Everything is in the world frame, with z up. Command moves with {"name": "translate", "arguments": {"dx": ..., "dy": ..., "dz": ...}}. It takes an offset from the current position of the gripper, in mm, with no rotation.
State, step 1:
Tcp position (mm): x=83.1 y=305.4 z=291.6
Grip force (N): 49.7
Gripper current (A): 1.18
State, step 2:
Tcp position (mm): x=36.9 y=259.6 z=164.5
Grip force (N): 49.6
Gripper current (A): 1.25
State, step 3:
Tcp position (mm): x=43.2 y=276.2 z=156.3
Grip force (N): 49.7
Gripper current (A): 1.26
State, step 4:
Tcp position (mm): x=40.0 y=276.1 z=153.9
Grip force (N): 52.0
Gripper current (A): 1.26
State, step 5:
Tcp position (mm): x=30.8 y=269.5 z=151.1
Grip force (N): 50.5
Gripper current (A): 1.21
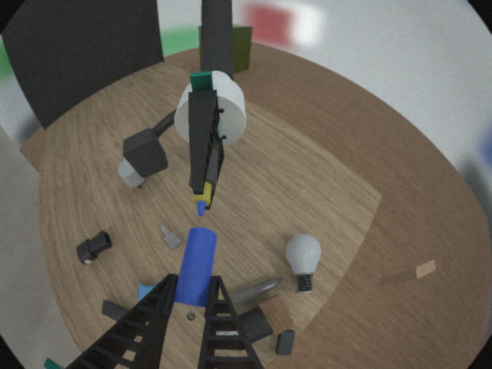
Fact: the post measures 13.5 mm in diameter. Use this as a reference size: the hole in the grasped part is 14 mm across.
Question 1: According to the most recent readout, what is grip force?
50.5 N
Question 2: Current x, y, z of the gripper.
x=30.8 y=269.5 z=151.1
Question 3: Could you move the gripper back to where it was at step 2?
{"name": "translate", "arguments": {"dx": 6.1, "dy": -9.9, "dz": 13.4}}
